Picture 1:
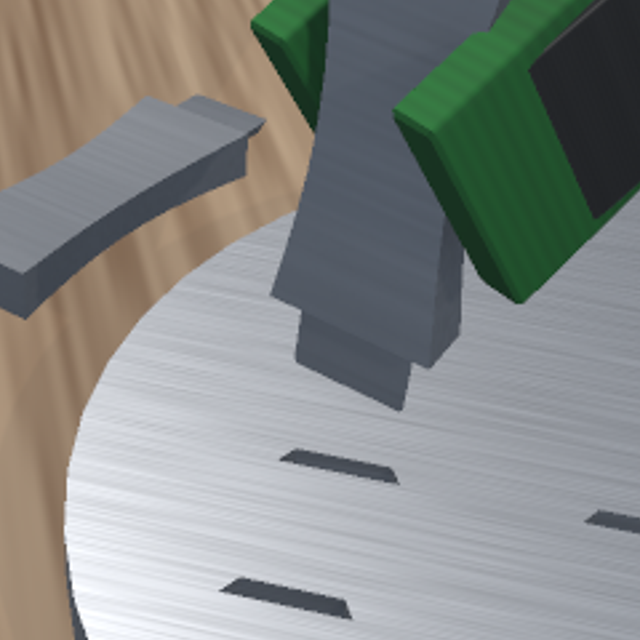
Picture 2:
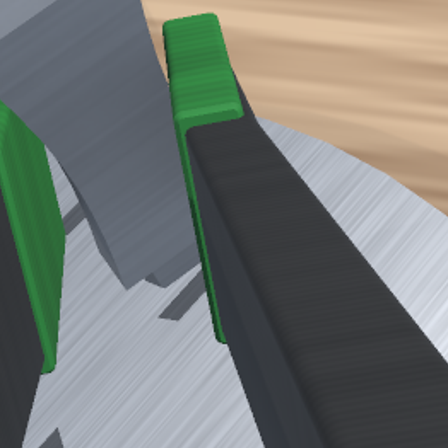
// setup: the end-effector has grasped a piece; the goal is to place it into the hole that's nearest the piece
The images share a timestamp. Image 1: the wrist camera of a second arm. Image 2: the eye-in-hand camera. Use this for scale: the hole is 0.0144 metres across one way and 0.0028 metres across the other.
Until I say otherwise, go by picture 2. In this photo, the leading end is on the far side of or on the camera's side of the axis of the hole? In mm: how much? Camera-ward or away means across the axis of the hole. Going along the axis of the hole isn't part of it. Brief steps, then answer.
Picture 2: leading end at (192, 259), hole at (196, 287)
Picture 1: leading end at (352, 381), hole at (341, 465)
Let g be the gap along the axis, d the offset away from picture 2's camera, and s the offset to the right in picture 2
s ≈ 0.6 mm
In picture 2 it looks 3.8 mm out along the axis: 0.46 g + 0.89 d = 3.8
In picture 1 it looks 9.3 mm out along the axis: 0.78 g - 0.45 d + 0.43 s = 9.3
Solving: g = 10.8 mm, d = -1.3 mm
So: Camera's side, 1.3 mm
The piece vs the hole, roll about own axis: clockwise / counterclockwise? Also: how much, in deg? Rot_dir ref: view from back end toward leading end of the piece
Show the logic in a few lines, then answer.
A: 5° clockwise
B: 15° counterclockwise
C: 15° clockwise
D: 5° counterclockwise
Across its leading end, its midline runs from (155, 286) to (228, 233)
Matched to the hole, that would run from (162, 293) to (220, 226)
So it's rolled about 15° clockwise
So: C
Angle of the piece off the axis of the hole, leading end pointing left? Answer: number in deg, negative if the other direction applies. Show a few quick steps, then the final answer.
Leading end at (192, 259)
50 mm back along its center line: (66, 49)
If it were straight, that would be at (120, 38)
The difference has a component of 55.0 px left
At about 9.57 px/mm, that's 55.0 / 9.57 = 5.7 mm
Its back end leans asin(5.7 / 50) = 7° that way, so its leading end points right
So: -7
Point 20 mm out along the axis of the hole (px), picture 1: (353, 319)
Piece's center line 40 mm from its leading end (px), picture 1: (409, 68)
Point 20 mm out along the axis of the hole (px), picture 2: (174, 220)
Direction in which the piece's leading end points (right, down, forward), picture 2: [0.31, 0.56, 0.77]
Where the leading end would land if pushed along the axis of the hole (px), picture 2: (203, 293)
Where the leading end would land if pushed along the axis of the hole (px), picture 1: (346, 458)
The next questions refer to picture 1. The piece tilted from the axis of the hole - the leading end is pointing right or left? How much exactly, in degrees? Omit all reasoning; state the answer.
Left, 4°
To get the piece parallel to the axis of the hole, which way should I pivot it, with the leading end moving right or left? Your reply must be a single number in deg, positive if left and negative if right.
-4
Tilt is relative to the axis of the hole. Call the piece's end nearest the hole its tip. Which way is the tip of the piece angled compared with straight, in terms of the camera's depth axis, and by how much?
Away from the camera, 5°
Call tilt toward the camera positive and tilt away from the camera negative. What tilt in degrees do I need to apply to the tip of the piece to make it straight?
+5°
